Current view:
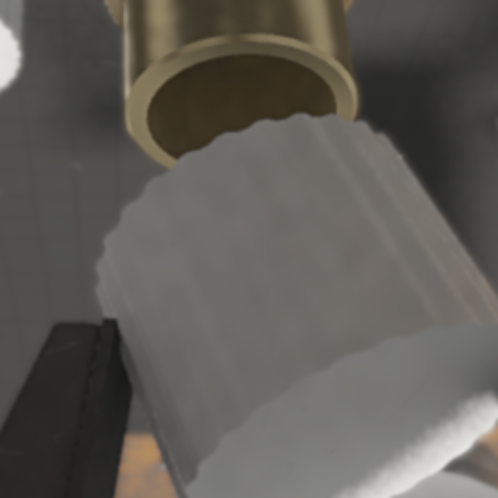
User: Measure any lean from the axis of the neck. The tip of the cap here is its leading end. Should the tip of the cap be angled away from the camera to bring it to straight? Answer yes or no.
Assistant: no
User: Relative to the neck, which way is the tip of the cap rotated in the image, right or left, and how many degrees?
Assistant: Left, 19 degrees
